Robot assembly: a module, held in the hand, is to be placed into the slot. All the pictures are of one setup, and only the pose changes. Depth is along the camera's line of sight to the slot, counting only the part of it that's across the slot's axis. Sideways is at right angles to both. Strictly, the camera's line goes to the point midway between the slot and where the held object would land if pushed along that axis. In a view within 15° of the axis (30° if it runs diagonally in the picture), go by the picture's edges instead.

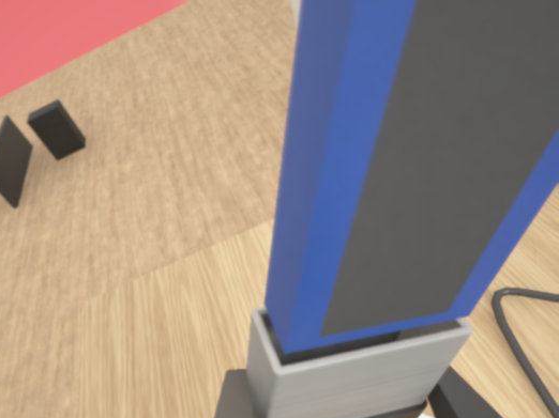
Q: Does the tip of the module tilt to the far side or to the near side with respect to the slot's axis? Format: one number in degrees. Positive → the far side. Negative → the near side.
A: 0.0
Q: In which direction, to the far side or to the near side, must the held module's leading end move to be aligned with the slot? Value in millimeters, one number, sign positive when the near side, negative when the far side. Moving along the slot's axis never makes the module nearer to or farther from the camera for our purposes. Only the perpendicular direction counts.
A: 0.1
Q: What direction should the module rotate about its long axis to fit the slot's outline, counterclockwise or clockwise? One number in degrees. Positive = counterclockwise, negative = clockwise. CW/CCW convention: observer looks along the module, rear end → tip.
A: 0.6
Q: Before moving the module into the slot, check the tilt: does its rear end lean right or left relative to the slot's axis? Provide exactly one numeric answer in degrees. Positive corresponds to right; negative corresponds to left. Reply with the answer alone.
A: 0.0
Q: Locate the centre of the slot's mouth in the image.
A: [360, 318]
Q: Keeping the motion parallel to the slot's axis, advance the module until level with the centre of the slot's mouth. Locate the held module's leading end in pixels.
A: [361, 318]
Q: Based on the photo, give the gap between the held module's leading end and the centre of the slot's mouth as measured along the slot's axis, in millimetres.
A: 2.3 mm

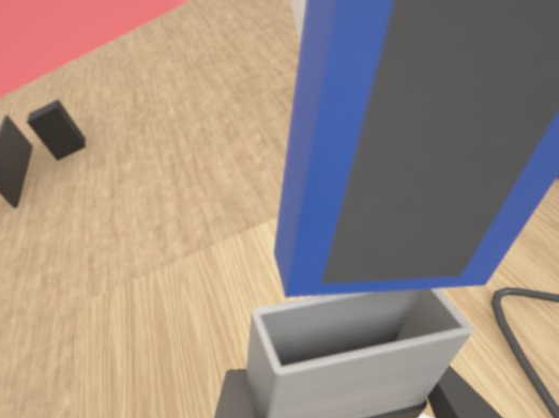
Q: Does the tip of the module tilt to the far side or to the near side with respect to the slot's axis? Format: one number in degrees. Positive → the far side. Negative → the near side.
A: 0.0
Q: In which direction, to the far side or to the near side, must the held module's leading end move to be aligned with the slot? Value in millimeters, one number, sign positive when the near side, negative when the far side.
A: 6.4
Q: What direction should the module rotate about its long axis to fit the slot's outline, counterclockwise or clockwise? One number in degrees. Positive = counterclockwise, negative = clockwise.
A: 9.0
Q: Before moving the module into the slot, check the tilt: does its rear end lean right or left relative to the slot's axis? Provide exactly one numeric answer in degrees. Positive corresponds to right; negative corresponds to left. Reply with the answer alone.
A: 0.0
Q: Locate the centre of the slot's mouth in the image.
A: [360, 318]
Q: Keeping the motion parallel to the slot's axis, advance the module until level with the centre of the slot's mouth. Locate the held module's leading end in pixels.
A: [363, 300]
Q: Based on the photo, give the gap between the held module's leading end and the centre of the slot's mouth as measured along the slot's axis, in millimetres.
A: 10.9 mm

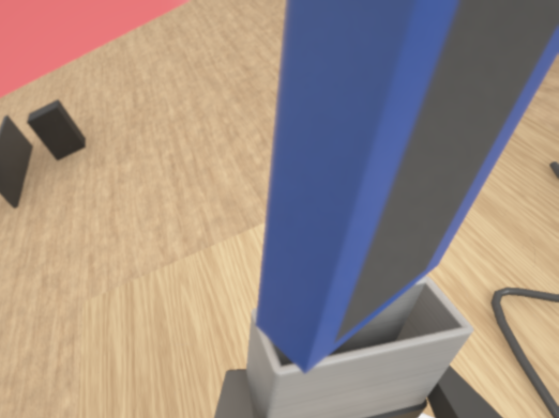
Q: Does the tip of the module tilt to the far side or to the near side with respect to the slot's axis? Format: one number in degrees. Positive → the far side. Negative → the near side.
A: 3.7
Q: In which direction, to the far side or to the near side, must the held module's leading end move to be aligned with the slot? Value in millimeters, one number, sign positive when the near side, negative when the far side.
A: -2.2
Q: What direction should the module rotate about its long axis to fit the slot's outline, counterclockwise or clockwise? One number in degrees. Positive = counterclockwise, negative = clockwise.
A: -24.3
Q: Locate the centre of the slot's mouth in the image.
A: [360, 318]
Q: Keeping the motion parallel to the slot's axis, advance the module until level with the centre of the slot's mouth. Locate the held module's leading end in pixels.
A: [343, 319]
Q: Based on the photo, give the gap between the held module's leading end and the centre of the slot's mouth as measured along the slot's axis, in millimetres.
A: 8.7 mm

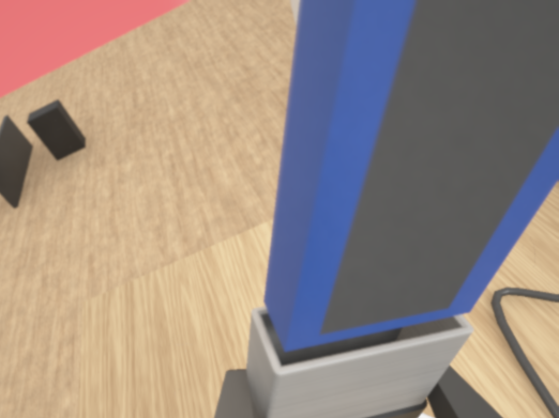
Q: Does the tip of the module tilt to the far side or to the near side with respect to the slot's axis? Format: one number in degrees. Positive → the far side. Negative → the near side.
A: 0.0
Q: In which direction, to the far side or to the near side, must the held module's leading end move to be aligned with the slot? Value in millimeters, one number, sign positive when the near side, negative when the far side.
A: 0.0
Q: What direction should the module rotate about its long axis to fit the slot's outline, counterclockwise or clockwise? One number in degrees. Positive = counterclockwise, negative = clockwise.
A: 0.0
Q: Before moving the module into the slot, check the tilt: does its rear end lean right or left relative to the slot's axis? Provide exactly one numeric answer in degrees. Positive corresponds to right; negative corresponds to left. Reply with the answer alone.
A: 0.0
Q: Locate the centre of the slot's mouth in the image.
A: [360, 318]
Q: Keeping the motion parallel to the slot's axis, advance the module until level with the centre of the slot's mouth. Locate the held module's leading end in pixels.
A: [360, 318]
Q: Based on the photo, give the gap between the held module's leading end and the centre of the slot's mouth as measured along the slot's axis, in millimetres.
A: 3.5 mm

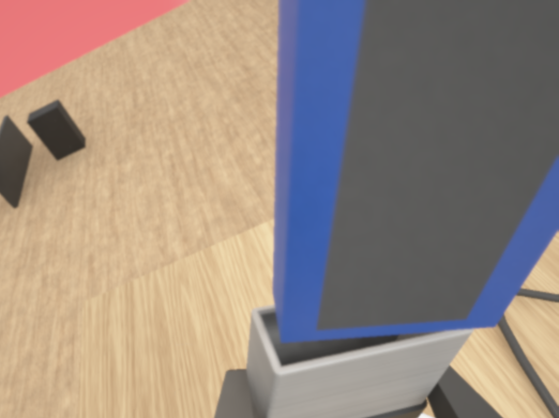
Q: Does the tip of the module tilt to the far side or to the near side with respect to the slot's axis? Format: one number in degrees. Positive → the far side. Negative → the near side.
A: 3.1
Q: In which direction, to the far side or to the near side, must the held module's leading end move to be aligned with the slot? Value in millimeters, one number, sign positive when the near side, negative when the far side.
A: -1.3
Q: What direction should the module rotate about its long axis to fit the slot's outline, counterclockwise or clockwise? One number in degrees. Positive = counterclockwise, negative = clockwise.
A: 11.8
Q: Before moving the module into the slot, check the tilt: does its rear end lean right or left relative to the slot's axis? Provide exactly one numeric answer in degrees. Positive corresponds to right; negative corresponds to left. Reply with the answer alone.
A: -3.6
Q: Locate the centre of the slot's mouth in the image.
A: [360, 318]
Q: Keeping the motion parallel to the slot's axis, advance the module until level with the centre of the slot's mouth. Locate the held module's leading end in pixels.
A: [369, 326]
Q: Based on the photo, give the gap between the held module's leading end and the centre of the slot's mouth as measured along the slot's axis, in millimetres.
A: 5.7 mm

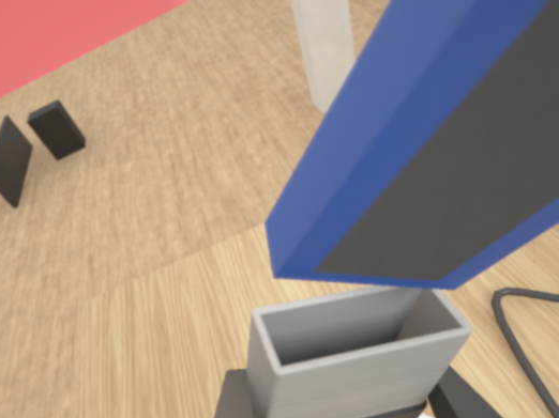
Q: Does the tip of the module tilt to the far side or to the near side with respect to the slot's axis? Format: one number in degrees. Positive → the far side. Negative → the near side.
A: 6.0
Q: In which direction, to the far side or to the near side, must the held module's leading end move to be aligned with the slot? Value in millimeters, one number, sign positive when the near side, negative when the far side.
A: 5.7
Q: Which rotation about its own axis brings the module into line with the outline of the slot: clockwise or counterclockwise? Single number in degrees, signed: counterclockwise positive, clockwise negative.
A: 8.0
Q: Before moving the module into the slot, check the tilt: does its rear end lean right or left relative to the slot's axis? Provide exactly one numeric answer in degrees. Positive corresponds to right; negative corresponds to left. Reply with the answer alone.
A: 18.7
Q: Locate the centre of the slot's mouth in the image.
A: [360, 318]
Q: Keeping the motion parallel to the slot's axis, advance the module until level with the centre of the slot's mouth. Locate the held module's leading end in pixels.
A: [346, 296]
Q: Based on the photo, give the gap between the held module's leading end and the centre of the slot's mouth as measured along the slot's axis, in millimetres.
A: 13.8 mm
